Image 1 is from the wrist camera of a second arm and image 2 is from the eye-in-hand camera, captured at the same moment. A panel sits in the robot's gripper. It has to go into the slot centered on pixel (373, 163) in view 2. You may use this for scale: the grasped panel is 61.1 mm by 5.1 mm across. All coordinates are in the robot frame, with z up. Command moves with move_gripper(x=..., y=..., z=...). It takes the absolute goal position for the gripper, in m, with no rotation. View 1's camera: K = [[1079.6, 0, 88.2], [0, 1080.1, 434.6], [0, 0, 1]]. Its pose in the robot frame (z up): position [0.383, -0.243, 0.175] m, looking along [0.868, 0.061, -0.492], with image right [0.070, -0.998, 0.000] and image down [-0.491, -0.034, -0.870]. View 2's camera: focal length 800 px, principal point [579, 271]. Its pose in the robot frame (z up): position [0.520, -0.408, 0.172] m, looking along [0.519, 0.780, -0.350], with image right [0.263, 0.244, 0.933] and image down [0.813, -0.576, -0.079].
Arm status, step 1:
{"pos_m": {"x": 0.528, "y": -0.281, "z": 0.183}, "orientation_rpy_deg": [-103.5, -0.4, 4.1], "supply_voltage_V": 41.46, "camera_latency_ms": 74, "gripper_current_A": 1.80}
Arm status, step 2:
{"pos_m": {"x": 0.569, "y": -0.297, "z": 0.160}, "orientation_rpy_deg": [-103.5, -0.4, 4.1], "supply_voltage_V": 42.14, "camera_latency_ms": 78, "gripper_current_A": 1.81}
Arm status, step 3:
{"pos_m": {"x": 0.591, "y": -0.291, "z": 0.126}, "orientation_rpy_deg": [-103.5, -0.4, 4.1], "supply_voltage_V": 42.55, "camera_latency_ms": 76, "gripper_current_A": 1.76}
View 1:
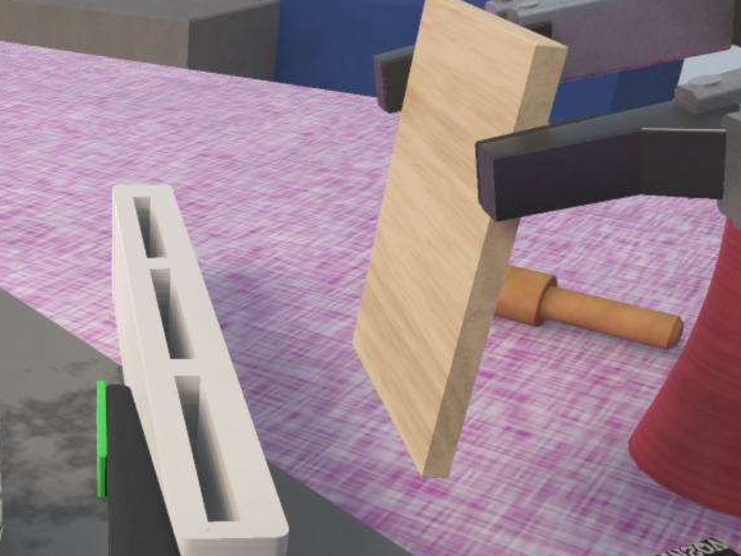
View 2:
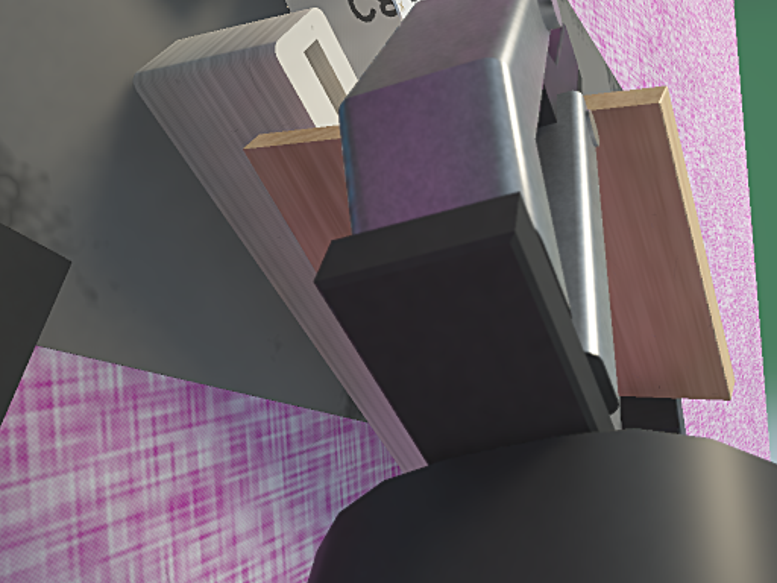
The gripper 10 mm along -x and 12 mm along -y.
move_gripper(x=0.581, y=-0.303, z=0.126)
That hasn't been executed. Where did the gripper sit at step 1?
{"x": 0.528, "y": -0.281, "z": 0.183}
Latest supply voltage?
42.55 V
